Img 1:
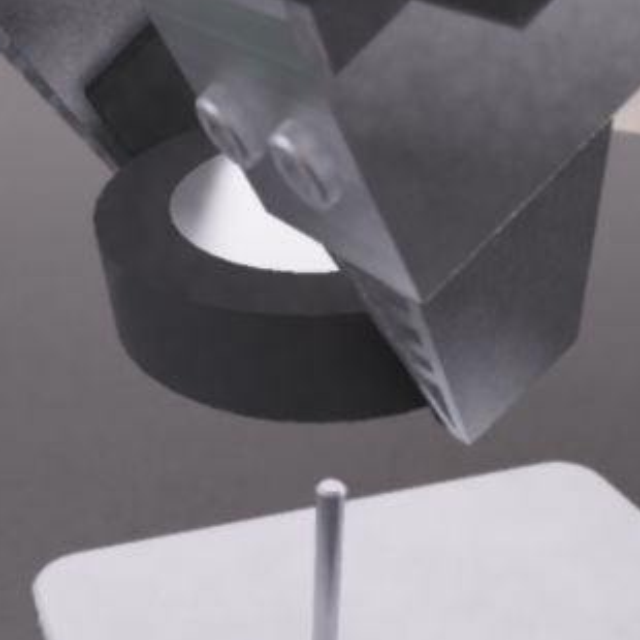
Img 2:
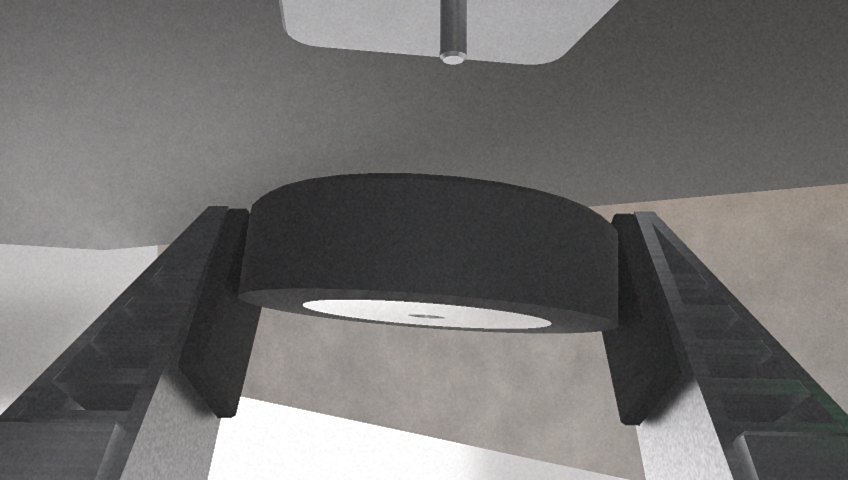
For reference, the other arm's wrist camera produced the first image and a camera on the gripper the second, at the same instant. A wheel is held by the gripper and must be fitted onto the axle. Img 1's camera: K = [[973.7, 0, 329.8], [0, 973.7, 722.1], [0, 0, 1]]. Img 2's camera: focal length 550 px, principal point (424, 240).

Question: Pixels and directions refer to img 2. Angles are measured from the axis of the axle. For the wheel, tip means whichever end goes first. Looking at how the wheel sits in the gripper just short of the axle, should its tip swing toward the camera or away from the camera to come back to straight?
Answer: Its tip should swing 7.5° toward the camera.
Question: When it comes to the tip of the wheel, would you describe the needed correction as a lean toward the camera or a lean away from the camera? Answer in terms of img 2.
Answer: Toward
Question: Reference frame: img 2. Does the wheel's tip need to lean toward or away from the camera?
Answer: It needs to lean toward the camera.
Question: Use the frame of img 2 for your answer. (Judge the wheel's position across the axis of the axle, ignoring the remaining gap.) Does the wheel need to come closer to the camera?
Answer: No.
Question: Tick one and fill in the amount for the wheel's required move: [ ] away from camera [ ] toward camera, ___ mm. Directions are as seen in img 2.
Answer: Away from camera, 3 mm
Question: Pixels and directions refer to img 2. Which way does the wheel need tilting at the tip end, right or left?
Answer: Left
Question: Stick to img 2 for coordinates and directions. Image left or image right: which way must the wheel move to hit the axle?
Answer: Image right
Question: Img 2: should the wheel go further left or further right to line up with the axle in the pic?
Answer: further right
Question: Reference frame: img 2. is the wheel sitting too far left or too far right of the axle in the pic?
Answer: too far left
